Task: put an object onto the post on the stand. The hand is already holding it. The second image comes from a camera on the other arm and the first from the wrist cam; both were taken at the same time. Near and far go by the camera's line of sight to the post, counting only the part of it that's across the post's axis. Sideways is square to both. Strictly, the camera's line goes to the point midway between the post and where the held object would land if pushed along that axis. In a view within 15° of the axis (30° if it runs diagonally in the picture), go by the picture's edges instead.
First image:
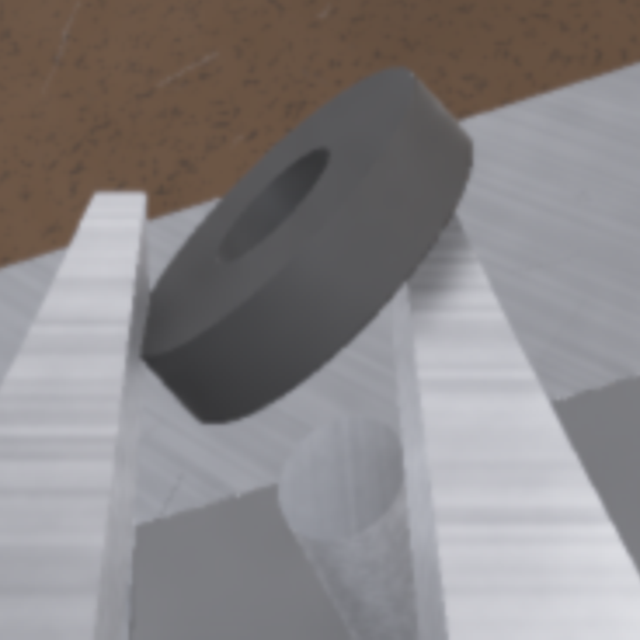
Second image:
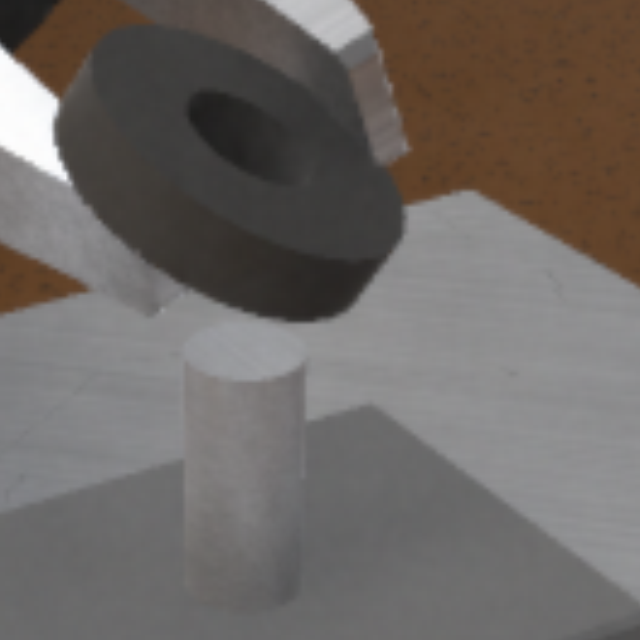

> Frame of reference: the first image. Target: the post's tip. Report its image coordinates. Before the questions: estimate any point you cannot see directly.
[341, 476]

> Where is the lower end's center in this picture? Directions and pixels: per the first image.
[334, 271]

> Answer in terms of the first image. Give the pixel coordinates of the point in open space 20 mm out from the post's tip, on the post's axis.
[238, 284]

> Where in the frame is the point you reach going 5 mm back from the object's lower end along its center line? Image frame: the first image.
[285, 218]

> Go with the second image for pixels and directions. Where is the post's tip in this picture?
[244, 350]

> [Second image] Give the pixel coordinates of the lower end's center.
[206, 201]

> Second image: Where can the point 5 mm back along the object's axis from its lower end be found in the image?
[240, 150]

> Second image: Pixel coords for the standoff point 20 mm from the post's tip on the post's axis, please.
[247, 116]

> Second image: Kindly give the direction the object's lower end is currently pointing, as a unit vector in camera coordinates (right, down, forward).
[-0.41, 0.72, 0.56]

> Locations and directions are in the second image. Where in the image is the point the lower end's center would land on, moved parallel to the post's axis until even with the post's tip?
[206, 383]

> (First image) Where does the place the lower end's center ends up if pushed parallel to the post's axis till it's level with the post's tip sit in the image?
[408, 418]

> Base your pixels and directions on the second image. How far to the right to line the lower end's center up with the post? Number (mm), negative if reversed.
3.0

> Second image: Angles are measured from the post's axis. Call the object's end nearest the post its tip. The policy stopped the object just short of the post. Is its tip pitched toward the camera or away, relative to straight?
Its tip is pitched away from the camera.

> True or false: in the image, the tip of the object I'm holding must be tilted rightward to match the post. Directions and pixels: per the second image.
True

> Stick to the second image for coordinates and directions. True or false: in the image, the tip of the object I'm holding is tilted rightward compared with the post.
False

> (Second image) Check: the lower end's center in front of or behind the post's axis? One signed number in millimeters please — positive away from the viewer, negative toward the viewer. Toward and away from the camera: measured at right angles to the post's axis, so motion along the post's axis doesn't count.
-5.4

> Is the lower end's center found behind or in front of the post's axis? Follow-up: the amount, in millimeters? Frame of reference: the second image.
5.4 mm in front

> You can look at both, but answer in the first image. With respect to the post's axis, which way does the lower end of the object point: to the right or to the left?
Right
